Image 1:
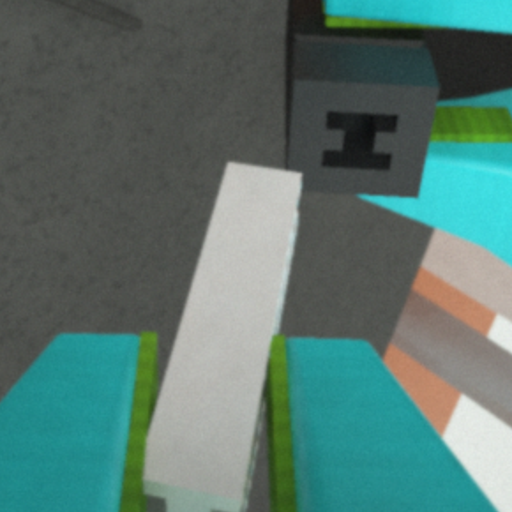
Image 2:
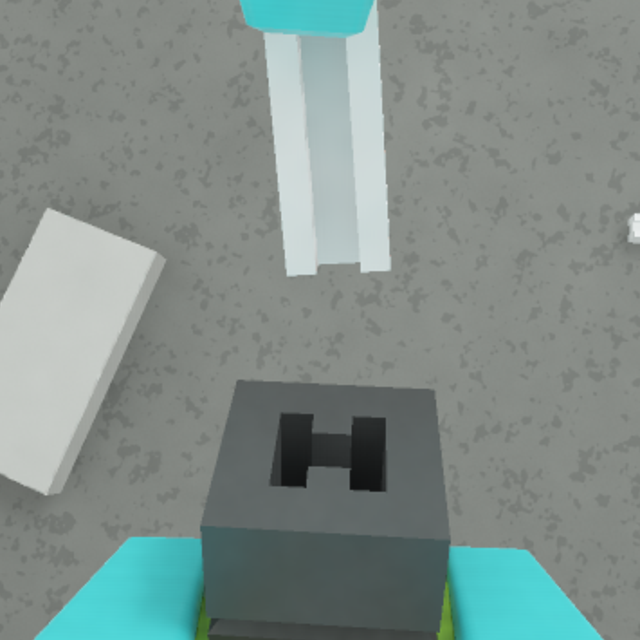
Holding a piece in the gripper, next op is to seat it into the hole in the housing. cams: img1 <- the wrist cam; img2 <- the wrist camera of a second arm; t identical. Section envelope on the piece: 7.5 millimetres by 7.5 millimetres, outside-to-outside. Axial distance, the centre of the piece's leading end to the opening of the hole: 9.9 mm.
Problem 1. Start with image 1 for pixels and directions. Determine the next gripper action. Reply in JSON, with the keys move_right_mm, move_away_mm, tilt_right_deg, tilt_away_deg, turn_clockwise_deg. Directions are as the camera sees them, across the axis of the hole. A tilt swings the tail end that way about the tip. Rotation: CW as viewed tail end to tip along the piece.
{"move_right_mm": 10.5, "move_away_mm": 1.3, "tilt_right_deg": 9, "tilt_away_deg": -5, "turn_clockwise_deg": 0}
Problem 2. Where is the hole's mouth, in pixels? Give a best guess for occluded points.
(359, 141)
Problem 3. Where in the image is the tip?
(263, 193)
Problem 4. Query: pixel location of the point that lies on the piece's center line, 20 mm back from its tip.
(222, 367)
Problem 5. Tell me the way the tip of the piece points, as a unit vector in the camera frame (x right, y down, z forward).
[0.20, -0.58, 0.79]
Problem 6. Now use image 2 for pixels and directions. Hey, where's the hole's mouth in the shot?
(330, 449)
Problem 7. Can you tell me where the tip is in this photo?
(340, 256)
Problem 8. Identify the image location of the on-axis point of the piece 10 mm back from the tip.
(331, 125)
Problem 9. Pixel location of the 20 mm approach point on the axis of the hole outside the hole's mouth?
(337, 184)
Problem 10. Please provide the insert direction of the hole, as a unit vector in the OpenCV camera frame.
[-0.01, 0.89, 0.46]
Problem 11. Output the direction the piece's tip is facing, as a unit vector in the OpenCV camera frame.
[0.08, 0.94, 0.32]
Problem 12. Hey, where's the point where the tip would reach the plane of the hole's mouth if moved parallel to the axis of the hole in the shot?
(337, 364)
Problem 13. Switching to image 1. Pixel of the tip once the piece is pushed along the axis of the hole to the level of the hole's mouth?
(265, 136)
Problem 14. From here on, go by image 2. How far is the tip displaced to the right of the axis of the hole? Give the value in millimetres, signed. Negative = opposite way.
0.3
